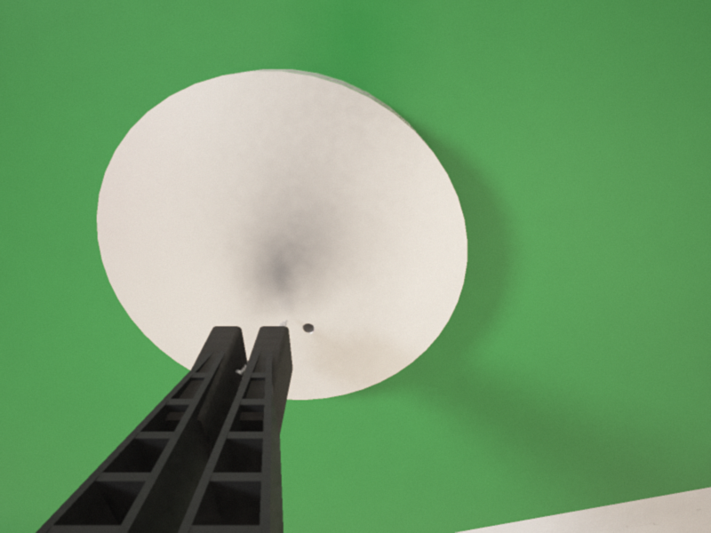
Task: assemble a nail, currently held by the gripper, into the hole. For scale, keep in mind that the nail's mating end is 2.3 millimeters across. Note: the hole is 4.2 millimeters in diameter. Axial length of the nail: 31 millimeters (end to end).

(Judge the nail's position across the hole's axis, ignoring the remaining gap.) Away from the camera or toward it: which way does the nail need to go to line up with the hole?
away

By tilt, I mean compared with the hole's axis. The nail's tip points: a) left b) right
b

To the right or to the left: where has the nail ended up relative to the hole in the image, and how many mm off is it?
To the left, 8.0 mm

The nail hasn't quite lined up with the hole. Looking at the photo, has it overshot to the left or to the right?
It has overshot to the left.

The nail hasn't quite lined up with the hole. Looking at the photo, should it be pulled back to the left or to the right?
It should be pulled back to the right.
